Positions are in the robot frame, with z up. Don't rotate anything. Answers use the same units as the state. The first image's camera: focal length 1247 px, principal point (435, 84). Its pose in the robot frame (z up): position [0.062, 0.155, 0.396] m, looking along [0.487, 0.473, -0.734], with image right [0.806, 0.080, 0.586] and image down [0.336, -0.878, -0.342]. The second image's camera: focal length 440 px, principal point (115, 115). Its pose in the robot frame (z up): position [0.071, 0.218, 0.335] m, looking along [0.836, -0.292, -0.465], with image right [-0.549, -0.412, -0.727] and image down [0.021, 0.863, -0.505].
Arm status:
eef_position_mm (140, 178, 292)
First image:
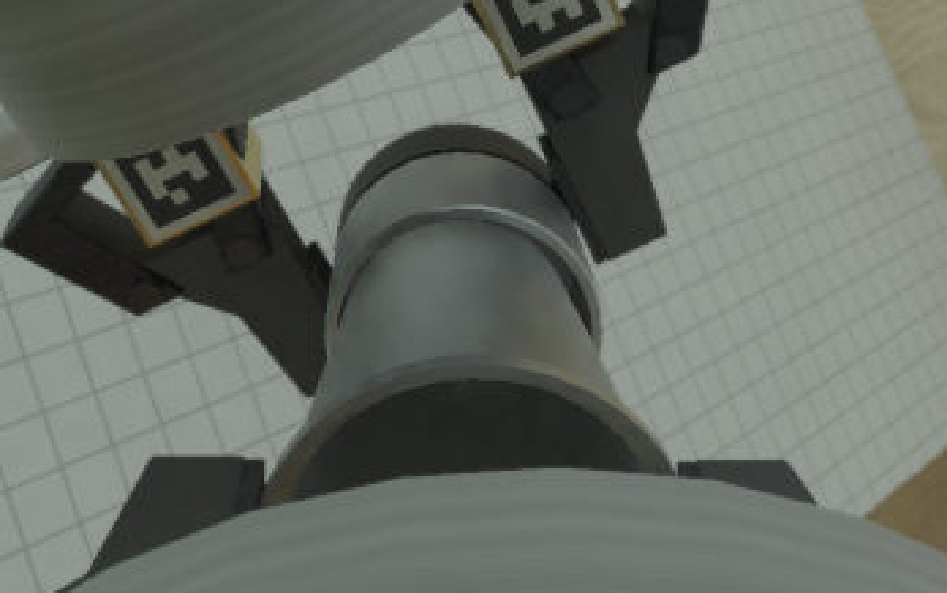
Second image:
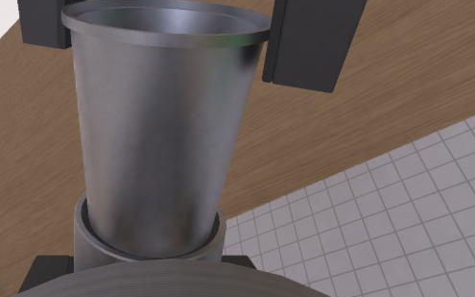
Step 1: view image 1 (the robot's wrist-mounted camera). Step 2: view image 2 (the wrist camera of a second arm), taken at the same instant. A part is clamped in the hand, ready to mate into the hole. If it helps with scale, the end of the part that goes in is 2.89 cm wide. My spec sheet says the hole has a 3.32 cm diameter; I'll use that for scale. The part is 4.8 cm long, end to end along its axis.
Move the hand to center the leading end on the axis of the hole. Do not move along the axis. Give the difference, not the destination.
(2, -1, -1)
